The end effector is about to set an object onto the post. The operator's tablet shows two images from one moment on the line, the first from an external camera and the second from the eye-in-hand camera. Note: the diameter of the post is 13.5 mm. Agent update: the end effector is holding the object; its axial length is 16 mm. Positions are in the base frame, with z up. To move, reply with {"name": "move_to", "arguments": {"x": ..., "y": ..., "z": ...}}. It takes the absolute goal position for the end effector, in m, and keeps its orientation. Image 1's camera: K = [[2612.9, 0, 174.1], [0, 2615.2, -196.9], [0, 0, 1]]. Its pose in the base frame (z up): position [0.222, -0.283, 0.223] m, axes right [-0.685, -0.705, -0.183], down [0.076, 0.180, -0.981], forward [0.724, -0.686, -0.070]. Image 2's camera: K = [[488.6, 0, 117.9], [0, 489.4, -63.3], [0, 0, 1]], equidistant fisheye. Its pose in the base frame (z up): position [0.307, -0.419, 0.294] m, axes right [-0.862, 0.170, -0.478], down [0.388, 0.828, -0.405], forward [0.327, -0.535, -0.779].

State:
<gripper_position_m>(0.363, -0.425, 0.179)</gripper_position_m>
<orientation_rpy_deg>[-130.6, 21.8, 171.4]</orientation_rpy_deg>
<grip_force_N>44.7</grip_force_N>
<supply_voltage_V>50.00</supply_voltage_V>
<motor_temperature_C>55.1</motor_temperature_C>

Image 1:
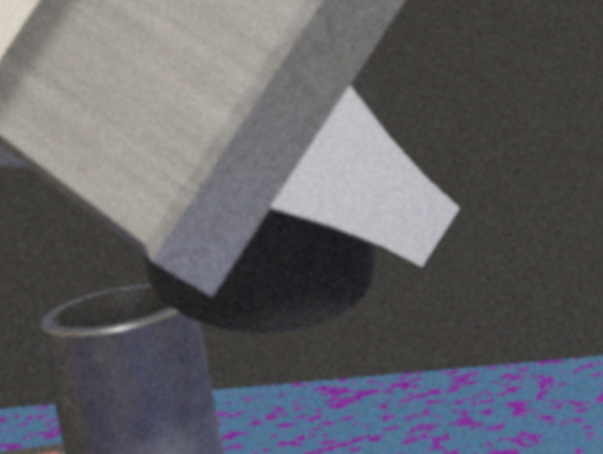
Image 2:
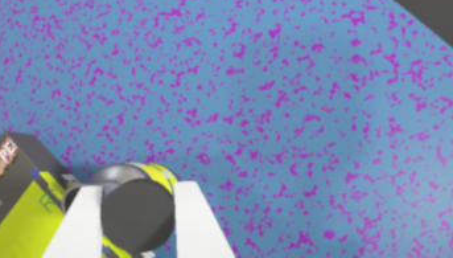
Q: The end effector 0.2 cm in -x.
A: {"name": "move_to", "arguments": {"x": 0.361, "y": -0.425, "z": 0.179}}
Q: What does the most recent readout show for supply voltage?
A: 50.00 V
